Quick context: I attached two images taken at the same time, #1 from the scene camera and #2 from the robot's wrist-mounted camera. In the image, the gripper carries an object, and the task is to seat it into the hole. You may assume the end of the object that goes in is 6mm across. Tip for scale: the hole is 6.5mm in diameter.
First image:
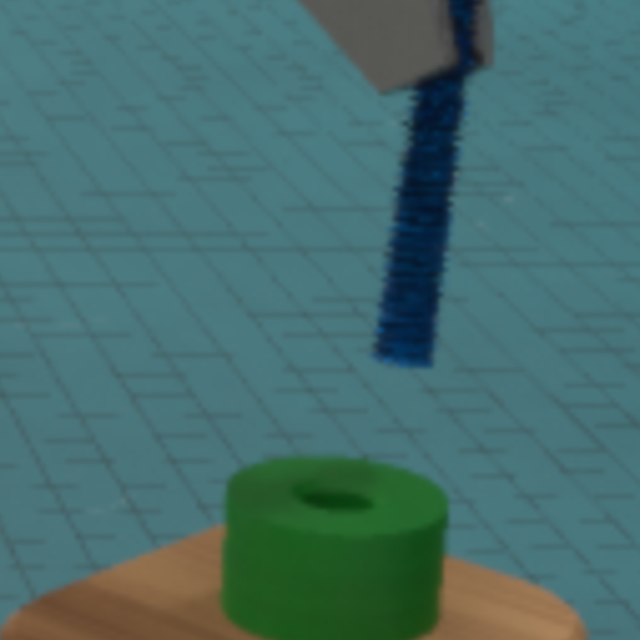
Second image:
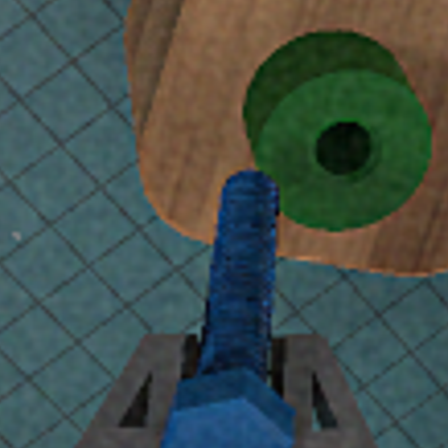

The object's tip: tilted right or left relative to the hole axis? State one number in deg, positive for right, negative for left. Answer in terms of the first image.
-3
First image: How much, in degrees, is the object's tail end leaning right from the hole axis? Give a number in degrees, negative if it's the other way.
3
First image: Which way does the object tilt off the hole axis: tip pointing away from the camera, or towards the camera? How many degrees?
towards, 10°
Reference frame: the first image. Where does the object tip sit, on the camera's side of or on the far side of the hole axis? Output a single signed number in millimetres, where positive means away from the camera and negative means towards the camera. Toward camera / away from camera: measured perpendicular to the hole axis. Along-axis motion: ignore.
10.6
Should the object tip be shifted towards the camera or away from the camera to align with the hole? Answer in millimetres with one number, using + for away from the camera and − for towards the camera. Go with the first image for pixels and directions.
-10.6
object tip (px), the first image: x=402, y=363
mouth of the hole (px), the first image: x=338, y=494
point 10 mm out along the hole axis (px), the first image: x=345, y=385
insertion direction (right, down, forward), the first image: [-0.10, 0.90, 0.43]
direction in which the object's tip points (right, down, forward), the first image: [-0.15, 0.95, 0.26]
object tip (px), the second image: x=250, y=193
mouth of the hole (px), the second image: x=345, y=152
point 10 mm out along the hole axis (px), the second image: x=364, y=199
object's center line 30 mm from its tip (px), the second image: x=231, y=386
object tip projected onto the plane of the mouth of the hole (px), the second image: x=239, y=150
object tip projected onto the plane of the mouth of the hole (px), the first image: x=394, y=457
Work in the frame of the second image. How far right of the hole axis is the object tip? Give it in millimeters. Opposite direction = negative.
-10.7
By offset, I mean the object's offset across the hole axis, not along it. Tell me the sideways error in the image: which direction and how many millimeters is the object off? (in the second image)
Left, 10.7 mm
